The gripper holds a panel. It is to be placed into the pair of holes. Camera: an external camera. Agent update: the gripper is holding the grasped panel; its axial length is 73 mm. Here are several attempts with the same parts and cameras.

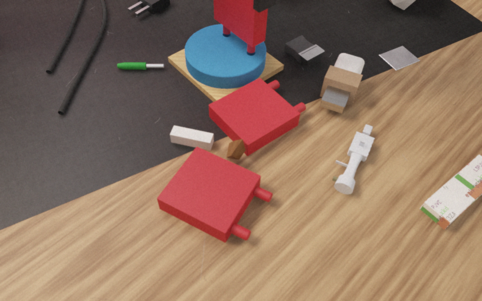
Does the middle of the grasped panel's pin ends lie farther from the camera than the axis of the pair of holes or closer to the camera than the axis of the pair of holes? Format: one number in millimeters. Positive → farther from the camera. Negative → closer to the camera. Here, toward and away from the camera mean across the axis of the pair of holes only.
0

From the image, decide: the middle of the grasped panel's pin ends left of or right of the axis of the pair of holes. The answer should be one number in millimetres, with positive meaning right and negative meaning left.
0

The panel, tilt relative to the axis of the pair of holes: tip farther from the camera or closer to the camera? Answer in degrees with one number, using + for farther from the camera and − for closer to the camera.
0

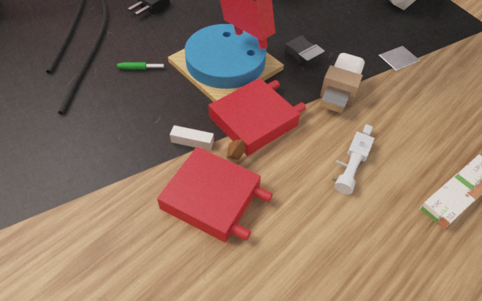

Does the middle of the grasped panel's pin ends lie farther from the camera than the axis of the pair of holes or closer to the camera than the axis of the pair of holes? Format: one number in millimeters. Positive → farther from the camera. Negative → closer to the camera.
-13

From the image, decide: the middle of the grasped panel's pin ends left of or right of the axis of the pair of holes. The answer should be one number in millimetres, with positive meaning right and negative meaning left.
12

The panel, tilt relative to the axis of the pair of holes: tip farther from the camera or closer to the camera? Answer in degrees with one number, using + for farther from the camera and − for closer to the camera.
-6

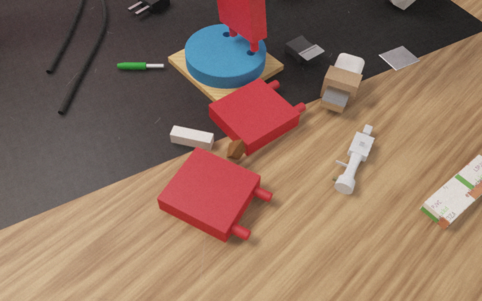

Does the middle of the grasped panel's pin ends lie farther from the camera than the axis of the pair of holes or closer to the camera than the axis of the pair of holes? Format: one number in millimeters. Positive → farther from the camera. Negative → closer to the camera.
-11

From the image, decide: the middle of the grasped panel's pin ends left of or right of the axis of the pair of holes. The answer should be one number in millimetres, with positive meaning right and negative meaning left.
5

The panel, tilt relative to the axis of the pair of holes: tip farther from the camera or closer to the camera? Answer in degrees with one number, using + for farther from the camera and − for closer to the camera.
-8

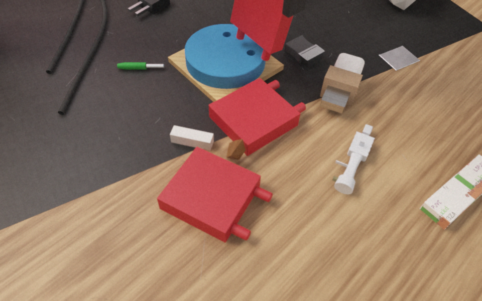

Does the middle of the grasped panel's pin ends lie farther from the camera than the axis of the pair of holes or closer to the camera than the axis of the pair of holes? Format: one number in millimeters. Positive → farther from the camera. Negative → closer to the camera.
-13

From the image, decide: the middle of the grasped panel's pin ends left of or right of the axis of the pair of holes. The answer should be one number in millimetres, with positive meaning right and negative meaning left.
13

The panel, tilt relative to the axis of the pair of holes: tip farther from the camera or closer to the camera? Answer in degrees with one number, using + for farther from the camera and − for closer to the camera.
-5

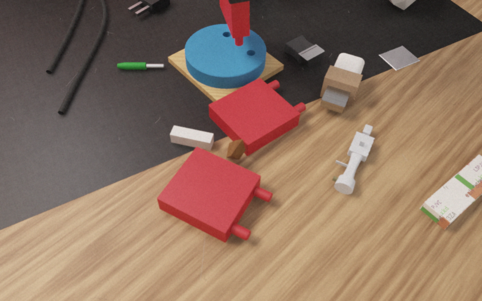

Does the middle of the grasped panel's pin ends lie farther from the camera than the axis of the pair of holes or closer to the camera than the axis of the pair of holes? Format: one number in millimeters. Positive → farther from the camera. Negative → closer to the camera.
1

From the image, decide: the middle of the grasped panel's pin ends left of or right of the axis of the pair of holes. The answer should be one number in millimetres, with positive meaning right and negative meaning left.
-4

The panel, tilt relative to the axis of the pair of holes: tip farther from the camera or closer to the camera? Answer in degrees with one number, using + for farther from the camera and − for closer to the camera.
-3
